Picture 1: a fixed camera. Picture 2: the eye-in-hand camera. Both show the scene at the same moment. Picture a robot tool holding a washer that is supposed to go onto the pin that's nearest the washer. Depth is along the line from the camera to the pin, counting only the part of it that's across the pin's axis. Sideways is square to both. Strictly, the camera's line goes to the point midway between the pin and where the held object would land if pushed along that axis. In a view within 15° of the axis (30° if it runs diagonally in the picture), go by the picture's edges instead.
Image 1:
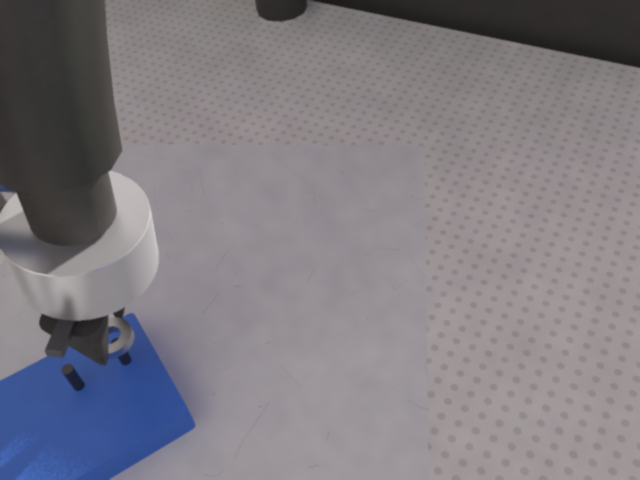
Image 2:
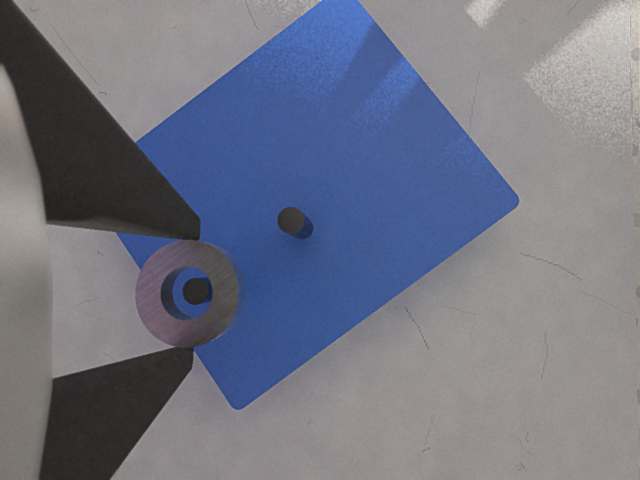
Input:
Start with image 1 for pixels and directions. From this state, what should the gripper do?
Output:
It's lined up and straight, so push it straight on.
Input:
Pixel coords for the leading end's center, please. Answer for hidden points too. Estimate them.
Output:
[113, 341]
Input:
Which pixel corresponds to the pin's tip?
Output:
[116, 342]
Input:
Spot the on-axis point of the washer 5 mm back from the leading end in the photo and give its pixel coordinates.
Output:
[110, 336]
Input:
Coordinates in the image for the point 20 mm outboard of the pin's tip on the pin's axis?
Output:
[106, 325]
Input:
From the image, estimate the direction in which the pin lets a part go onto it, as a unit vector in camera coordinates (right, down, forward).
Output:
[0.07, 0.66, 0.74]
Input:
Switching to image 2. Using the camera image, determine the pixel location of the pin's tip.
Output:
[195, 291]
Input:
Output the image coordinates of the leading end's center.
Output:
[197, 291]
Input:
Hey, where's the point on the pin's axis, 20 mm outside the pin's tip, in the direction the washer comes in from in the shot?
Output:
[159, 296]
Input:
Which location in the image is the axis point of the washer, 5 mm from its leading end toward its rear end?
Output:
[189, 292]
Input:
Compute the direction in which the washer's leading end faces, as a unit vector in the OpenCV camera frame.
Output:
[0.09, 0.08, 0.99]
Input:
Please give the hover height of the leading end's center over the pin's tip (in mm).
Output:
2
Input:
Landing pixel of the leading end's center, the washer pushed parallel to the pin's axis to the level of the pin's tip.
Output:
[199, 291]
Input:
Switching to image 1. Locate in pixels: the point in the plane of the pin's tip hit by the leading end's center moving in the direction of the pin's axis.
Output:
[114, 342]
